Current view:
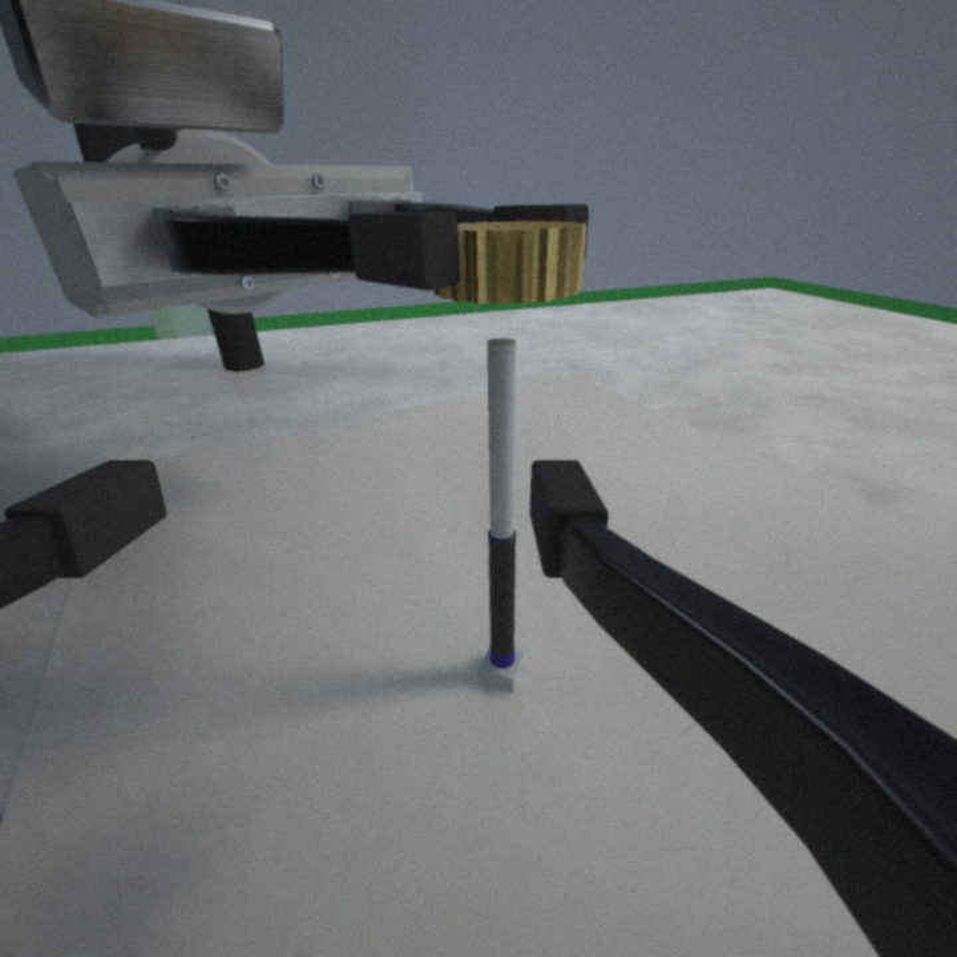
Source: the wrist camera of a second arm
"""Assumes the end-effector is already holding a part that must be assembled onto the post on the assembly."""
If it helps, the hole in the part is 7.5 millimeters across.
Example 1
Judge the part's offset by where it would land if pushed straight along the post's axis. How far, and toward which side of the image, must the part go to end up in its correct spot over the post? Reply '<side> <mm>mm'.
left 1.1mm
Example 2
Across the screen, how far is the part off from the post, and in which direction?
1.1 mm to the right
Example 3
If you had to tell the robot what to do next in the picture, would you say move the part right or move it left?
I'd say move it left.
